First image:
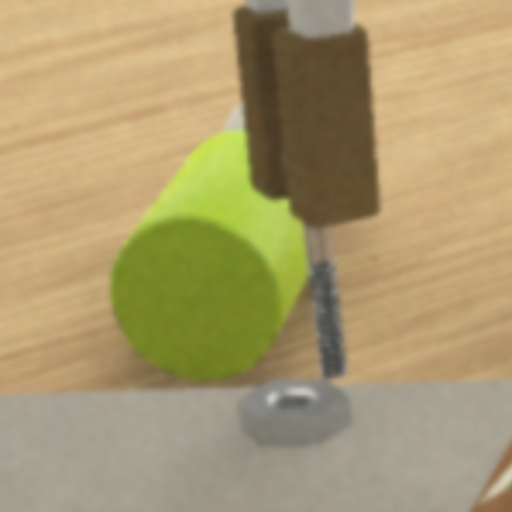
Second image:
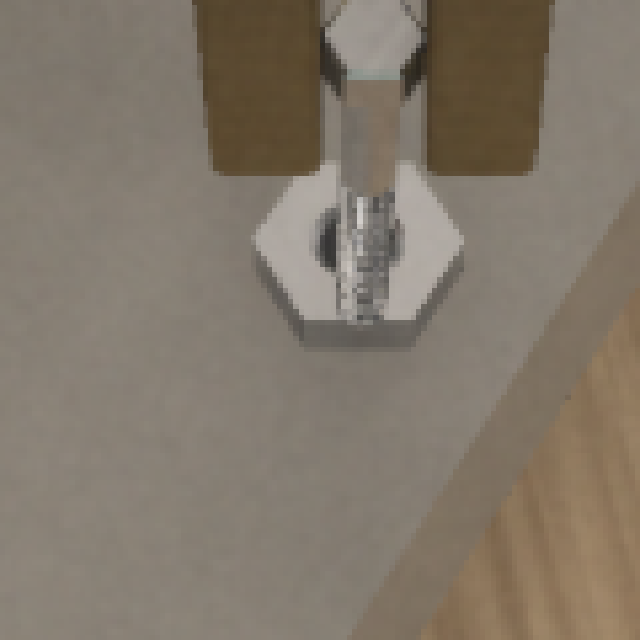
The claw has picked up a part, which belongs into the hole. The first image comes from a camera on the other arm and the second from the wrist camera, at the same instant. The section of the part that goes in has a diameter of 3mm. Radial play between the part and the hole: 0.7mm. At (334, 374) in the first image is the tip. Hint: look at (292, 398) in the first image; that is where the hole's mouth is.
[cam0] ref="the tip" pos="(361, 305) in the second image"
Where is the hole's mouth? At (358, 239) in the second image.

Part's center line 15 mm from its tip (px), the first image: (318, 239)
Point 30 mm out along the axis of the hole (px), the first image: (261, 118)
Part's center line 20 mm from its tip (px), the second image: (371, 92)
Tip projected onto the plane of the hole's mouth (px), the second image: (361, 317)
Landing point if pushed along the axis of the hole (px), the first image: (335, 387)

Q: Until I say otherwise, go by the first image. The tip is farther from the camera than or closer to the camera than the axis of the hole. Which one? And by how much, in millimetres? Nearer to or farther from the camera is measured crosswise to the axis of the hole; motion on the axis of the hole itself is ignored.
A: Farther, 2 mm

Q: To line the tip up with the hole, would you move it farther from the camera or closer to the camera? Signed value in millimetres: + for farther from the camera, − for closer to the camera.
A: -2
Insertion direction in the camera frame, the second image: [-0.01, 0.48, 0.88]

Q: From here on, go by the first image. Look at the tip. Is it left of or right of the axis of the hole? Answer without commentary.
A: Right

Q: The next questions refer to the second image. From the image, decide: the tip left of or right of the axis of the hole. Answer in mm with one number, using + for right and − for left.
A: 0

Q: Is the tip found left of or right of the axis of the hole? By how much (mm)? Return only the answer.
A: 0 mm
